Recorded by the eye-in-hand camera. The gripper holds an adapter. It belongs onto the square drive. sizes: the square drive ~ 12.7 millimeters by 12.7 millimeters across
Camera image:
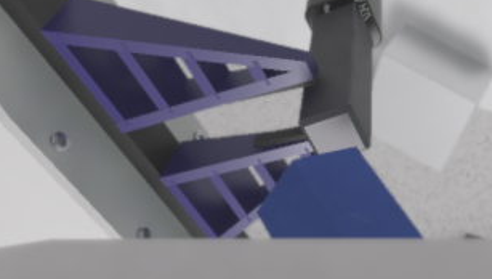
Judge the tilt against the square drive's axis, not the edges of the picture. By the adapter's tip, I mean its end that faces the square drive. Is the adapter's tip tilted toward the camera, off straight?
Yes.
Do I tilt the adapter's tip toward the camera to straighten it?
No.
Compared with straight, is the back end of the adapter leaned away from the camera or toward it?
Away from the camera
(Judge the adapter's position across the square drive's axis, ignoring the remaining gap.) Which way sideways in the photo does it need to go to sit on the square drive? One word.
right
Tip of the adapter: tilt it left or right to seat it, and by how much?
Right by 29°
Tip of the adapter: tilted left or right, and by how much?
Left by 29°
